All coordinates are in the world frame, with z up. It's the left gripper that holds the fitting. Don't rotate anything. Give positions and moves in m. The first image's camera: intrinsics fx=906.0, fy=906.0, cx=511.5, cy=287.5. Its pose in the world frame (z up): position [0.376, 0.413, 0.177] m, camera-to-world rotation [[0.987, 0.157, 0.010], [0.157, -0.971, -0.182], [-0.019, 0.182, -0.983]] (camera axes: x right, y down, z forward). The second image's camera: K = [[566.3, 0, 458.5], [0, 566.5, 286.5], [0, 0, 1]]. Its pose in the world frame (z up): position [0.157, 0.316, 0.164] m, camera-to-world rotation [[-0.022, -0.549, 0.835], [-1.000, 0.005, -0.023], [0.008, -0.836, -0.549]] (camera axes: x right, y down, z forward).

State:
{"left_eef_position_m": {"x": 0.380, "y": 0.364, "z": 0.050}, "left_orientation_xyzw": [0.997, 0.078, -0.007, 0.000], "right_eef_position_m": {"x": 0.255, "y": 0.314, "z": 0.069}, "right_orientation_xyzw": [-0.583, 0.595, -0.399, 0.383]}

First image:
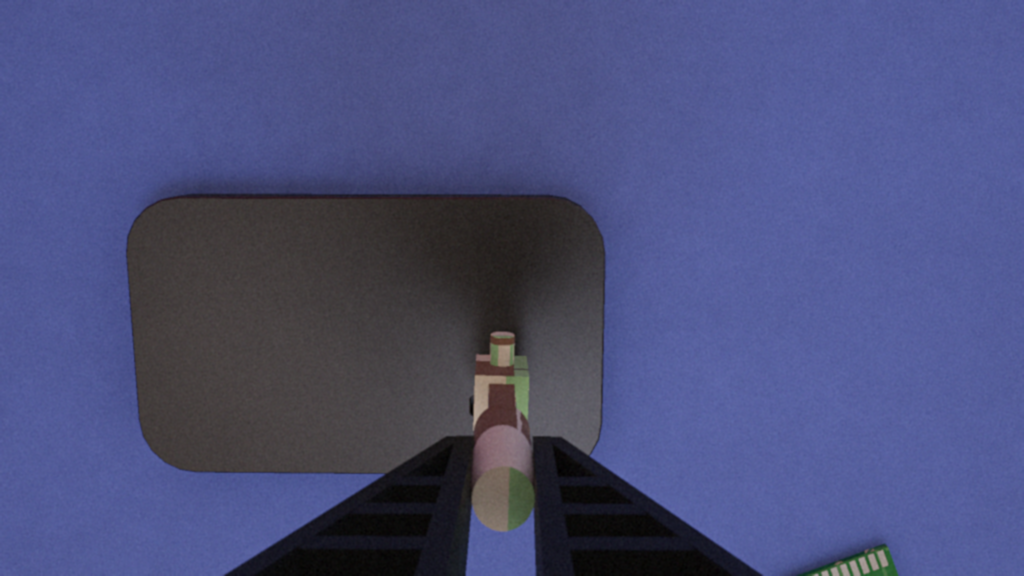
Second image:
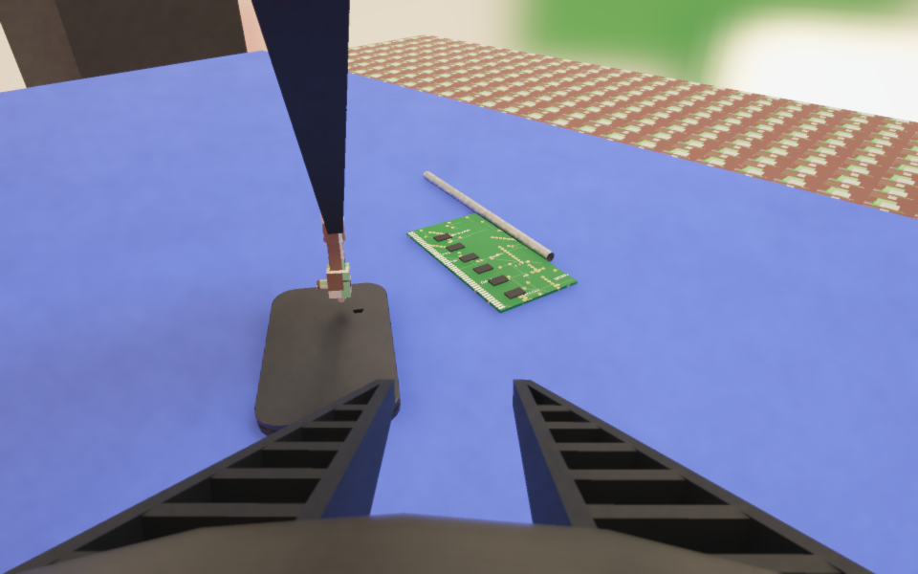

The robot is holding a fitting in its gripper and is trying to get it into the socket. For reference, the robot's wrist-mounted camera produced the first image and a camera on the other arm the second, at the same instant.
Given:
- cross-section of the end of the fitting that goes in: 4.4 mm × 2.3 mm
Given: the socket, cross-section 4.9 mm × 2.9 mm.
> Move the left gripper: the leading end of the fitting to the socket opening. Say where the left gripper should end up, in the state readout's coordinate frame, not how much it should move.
{"x": 0.377, "y": 0.356, "z": 0.047}
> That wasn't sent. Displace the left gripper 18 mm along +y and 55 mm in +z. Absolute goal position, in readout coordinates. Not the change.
{"x": 0.380, "y": 0.382, "z": 0.105}
